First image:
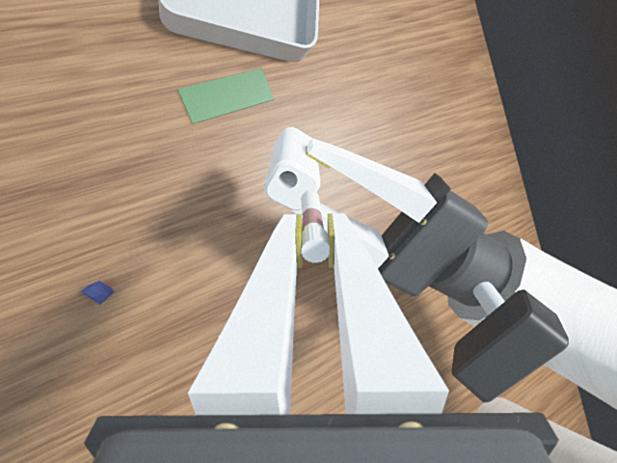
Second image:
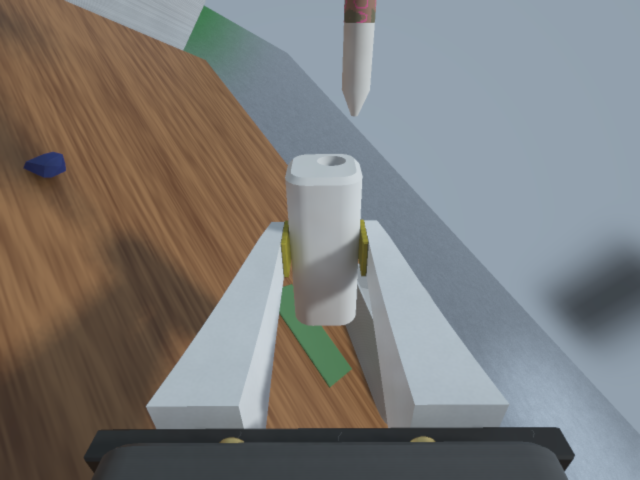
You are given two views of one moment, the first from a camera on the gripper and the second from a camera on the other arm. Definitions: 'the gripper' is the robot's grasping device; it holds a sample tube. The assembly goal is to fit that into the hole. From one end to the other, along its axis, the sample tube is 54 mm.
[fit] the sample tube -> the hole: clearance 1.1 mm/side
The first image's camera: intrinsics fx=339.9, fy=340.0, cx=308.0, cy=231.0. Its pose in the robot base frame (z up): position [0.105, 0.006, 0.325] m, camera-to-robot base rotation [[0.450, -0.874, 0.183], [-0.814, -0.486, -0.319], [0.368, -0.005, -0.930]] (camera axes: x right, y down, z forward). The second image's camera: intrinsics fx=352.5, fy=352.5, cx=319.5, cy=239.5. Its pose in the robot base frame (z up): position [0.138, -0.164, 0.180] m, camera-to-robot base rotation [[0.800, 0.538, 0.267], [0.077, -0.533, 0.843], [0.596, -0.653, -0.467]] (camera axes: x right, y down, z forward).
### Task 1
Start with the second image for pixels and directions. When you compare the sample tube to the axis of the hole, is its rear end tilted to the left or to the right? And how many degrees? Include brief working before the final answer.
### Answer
Tip at (354, 115)
30 mm back along its center line: (360, 8)
If it were straight, that would be at (358, 8)
The difference has a component of 1.9 px to the right
At about 3.48 px/mm, that's 1.9 / 3.48 = 0.5 mm
Its rear end leans asin(0.5 / 30) = 1° that way, so its tip points to the left
Answer: right, 1 degree
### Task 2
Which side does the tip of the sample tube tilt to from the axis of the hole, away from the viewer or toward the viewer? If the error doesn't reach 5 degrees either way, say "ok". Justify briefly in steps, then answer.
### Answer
If it were straight, the sample tube would be seen about 77° from end-on
It's seen about 76° from end-on
Its rear end leans 77 - 76 = 1° toward the viewer, so its tip points away from the viewer
Answer: ok
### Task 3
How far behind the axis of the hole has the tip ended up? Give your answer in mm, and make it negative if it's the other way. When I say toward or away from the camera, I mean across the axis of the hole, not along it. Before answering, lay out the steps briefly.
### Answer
The second image: tip at (354, 115), hole at (331, 160)
The first image: tip at (309, 191), hole at (287, 180)
Let g be the gap along the axis, d the offset away from the second image's camera, and s the offset to the right in the second image
s ≈ 7.9 mm
In the second image it looks 14.7 mm out along the axis: 0.94 g + 0.33 d - 0.01 s = 14.7
In the first image it looks 11.6 mm across the axis (right is positive): -0.88 d + 0.47 s = 11.6
Solving: g = 18.9 mm, d = -9.0 mm
Answer: -9.0
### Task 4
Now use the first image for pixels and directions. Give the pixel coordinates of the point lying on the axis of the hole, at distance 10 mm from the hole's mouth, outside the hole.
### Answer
(287, 187)
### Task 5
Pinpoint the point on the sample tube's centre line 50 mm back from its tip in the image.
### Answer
(315, 245)
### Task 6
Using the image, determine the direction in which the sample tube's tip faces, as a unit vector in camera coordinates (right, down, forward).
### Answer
[-0.05, -0.53, 0.85]
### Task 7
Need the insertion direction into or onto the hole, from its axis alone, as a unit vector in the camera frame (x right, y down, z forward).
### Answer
[-0.02, -0.53, 0.85]
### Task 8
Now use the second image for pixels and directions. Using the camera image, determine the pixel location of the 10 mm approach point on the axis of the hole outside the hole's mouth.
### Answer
(331, 134)
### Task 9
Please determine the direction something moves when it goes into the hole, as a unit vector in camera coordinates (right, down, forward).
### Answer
[0.02, 0.85, 0.53]
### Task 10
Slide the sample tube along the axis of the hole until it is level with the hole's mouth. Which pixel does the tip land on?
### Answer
(352, 169)
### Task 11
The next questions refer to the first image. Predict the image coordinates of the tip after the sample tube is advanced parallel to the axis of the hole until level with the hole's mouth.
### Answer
(308, 177)
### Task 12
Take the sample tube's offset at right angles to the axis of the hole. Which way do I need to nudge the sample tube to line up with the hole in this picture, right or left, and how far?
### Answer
Left, 11.8 mm
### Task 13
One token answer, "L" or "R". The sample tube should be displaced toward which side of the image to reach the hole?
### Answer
L
